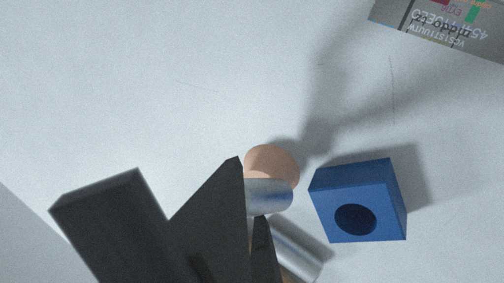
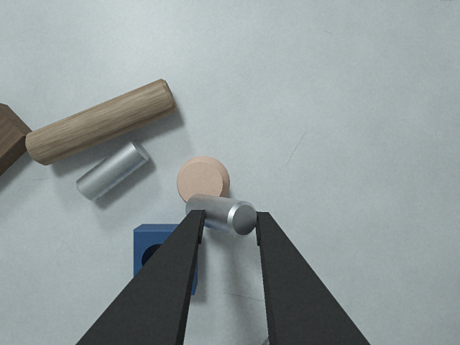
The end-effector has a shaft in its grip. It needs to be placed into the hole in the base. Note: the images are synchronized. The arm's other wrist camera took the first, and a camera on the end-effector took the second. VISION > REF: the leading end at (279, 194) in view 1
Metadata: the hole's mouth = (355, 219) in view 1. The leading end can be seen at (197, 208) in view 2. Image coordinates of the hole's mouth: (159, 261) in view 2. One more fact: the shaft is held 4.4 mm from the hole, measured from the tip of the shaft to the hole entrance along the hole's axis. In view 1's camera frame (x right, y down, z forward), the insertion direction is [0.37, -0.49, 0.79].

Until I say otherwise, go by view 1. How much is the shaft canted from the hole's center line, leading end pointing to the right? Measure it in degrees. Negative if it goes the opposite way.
17
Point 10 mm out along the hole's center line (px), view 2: (155, 266)
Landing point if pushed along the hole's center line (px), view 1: (281, 190)
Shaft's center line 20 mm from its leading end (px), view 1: (261, 196)
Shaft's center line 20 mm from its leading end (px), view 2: (214, 212)
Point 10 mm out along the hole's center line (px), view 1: (352, 232)
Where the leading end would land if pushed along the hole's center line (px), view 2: (198, 207)
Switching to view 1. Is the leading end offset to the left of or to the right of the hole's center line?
Left
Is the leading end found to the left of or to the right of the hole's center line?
Left
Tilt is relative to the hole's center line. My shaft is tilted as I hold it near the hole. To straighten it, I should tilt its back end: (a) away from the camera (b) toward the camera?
a
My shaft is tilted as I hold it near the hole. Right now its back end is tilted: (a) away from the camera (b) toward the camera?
b
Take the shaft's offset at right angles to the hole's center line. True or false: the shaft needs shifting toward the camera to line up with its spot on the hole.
False
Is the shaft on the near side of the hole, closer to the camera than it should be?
Yes
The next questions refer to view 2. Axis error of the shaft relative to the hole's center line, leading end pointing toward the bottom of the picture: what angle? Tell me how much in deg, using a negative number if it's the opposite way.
-1
